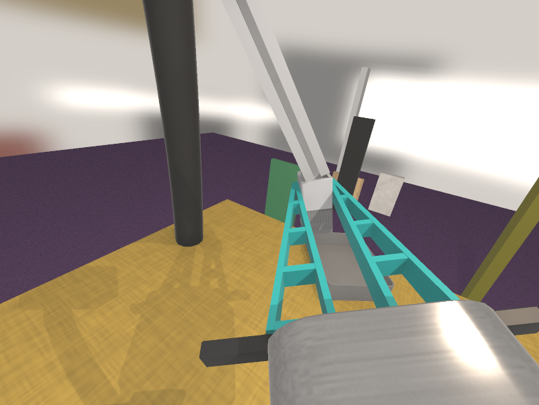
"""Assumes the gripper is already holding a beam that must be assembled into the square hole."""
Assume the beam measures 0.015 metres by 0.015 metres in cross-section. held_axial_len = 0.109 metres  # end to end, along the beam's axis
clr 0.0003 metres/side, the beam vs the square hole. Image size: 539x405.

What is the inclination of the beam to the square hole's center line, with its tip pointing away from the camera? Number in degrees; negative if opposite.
5
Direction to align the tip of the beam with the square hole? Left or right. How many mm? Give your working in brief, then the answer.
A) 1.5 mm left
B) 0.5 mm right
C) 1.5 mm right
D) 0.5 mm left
Tip at [316, 172], square hole at [313, 174]
Gap along the axis ≈ 3.1 mm
Pushed straight in, it lands at [316, 177]
Its miss has a component of 2.4 px right
Scale that way ≈ 1.58 px/mm
Offset = 2.4 / 1.58 = 1.5 mm
So: A
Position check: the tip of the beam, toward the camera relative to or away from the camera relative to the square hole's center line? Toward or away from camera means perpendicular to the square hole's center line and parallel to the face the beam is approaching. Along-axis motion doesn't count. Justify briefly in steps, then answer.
Tip at [316, 172], square hole at [313, 174]
Gap along the axis ≈ 3.1 mm
Pushed straight in, it lands at [316, 177]
Its miss has a component of 3.0 px toward the camera
Scale that way ≈ 0.57 px/mm
Offset = 3.0 / 0.57 = 5.3 mm
So: toward
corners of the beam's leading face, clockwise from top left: [303, 173], [325, 163], [330, 172], [306, 182]
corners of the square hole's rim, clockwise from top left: [300, 172], [323, 169], [328, 177], [303, 180]
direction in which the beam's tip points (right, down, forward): [0.45, 0.78, 0.44]
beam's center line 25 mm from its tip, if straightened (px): [315, 132]
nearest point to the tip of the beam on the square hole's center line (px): [313, 170]
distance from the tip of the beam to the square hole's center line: 5.5 mm
